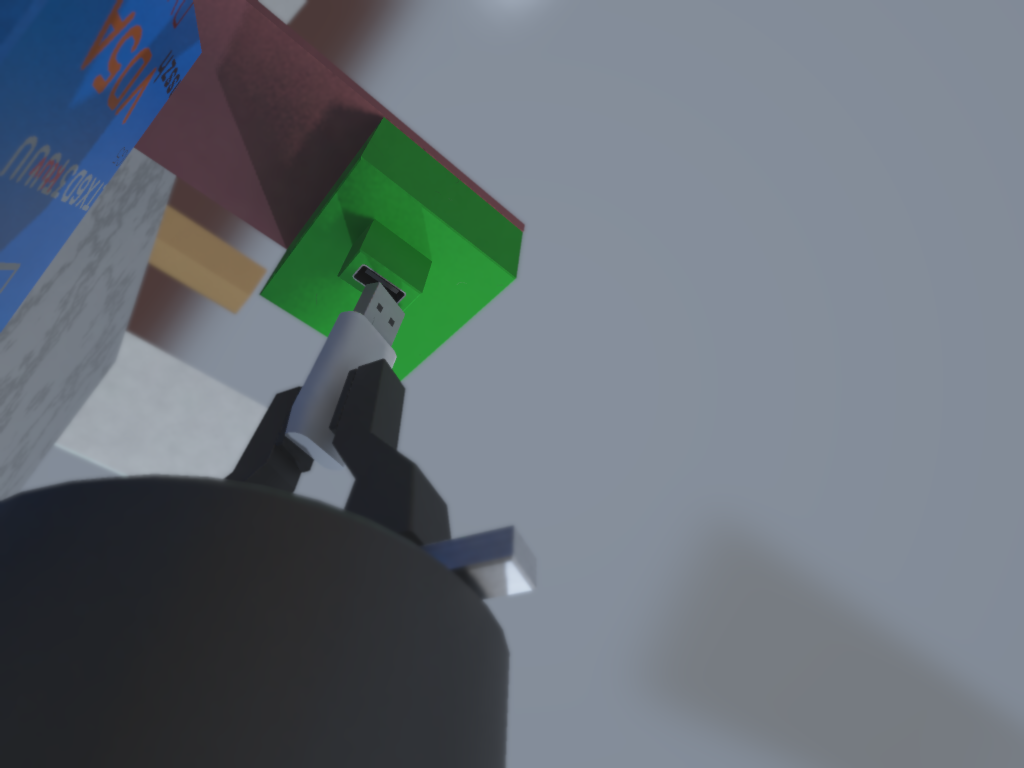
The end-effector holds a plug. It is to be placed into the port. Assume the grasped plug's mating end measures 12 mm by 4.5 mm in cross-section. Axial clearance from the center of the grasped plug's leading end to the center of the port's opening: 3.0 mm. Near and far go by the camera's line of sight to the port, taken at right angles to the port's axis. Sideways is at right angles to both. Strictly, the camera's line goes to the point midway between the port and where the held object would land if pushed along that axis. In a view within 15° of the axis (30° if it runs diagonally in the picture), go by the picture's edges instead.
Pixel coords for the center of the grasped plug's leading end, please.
(386, 299)

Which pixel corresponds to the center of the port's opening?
(379, 285)

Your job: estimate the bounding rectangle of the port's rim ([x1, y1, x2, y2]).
[353, 264, 405, 305]

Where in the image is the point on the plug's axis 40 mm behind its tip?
(323, 433)

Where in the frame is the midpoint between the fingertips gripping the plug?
(340, 391)

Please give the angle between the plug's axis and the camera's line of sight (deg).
54°

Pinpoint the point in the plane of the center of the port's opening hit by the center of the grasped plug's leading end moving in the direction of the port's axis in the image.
(389, 292)

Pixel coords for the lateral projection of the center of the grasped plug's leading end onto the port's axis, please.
(376, 292)

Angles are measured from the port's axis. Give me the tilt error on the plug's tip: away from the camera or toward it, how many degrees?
Toward the camera, 13°

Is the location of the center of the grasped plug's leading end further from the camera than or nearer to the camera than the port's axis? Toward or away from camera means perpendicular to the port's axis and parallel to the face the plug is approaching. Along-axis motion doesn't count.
further

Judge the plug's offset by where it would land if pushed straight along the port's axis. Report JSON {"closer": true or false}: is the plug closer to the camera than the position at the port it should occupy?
{"closer": false}

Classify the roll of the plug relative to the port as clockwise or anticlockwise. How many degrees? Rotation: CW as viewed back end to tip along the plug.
clockwise, 26°

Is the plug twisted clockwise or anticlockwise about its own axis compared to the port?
clockwise

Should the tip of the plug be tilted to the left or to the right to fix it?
The tip should be tilted to the left.

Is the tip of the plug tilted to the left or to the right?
The tip is tilted to the right.

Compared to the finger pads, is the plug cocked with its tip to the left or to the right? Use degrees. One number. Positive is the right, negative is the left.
+16

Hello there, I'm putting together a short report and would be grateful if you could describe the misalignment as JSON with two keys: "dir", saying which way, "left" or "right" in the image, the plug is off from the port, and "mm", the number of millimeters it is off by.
{"dir": "right", "mm": 3}
